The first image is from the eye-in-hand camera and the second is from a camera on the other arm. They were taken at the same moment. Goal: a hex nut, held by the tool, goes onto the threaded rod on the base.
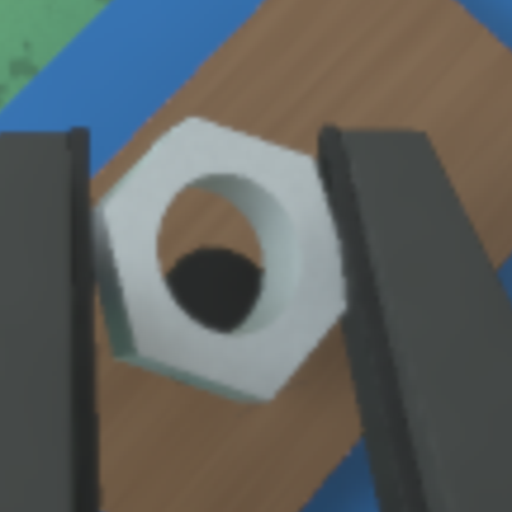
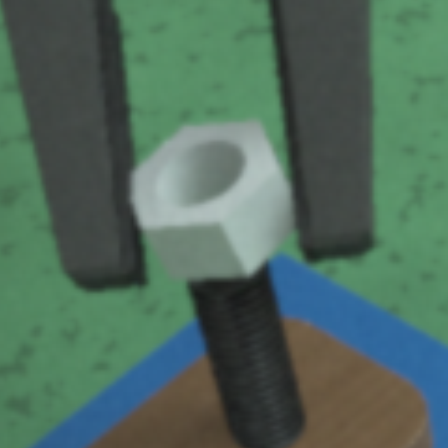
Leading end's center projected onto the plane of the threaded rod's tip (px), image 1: (190, 270)
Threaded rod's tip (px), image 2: (224, 263)
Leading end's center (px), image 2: (230, 228)
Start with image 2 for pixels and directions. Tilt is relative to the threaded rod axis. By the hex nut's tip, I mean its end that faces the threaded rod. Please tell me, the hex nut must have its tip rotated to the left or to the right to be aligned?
To the left.
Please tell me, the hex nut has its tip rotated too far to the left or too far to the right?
Too far to the right.
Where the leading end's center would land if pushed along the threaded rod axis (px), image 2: (243, 278)
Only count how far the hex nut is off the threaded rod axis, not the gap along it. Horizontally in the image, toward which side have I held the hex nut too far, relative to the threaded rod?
The right.
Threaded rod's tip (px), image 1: (219, 313)
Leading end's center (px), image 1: (197, 262)
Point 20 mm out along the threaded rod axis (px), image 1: (246, 298)
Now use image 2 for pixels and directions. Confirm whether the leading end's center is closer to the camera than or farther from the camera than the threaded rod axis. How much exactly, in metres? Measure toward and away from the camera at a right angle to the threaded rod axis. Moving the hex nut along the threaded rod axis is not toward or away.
Closer, 0.0034 m
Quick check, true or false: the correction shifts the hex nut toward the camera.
False
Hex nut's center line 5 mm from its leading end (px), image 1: (215, 256)
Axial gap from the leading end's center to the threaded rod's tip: 0.0079 m
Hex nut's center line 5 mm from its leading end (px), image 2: (213, 196)
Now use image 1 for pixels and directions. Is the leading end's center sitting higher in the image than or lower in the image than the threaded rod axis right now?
Higher
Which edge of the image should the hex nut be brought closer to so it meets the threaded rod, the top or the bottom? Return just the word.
bottom
